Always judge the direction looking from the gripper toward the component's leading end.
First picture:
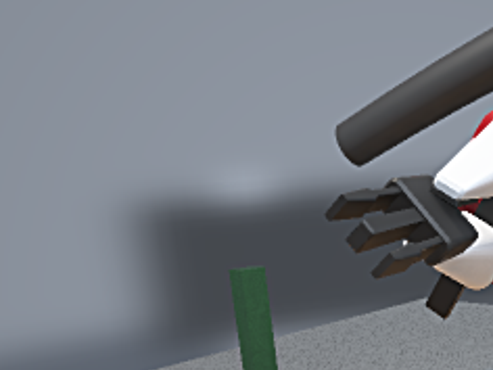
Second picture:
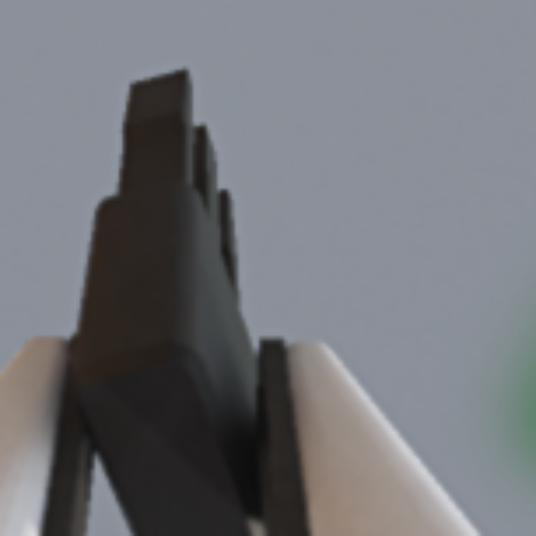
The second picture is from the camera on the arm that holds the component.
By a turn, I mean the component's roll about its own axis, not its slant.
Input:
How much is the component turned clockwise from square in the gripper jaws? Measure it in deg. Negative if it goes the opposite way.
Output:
-18

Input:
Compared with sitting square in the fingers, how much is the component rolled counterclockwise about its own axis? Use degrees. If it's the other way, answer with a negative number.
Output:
18
